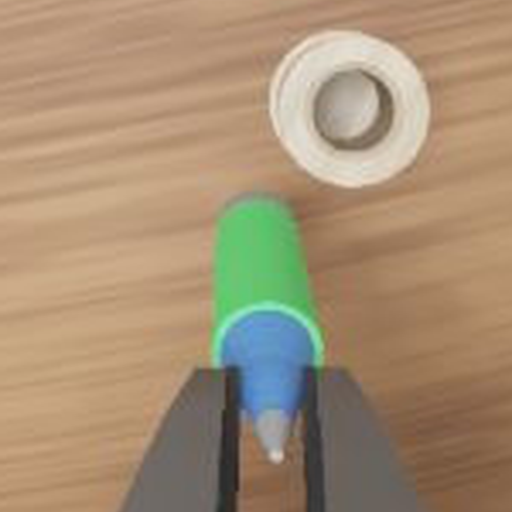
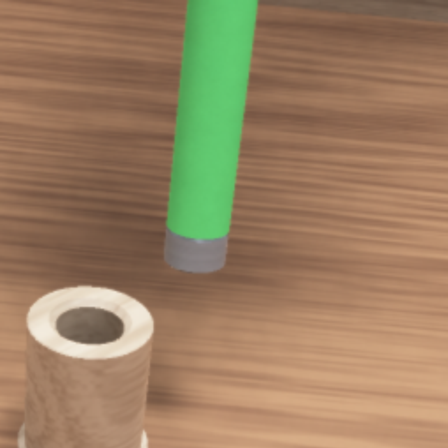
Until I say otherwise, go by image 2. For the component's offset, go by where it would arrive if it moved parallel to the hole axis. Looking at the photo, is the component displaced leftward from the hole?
No
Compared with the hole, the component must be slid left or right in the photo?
Left
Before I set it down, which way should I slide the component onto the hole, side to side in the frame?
Left
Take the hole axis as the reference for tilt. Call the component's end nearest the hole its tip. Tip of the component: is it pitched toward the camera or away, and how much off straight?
Toward, 7°
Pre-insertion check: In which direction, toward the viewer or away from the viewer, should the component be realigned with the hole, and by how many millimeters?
Toward the viewer, 20.3 mm
